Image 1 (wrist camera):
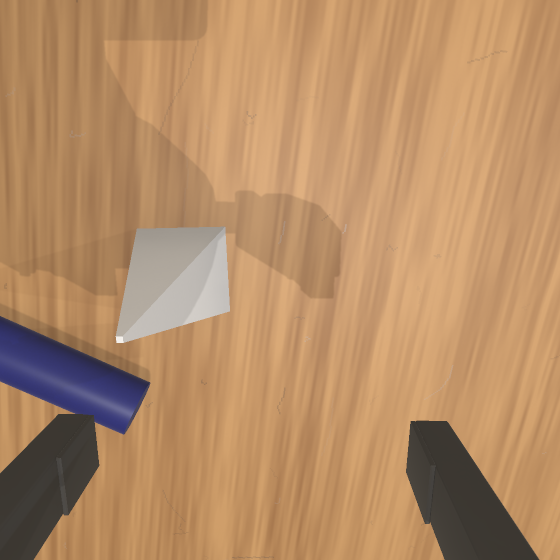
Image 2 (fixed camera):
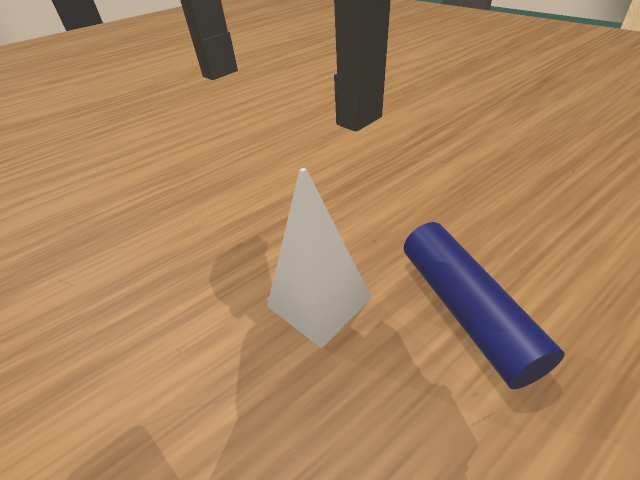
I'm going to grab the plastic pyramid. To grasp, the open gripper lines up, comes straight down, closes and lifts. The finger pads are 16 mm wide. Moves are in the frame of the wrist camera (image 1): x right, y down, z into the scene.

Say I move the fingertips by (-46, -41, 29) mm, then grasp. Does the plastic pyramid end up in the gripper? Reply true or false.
true
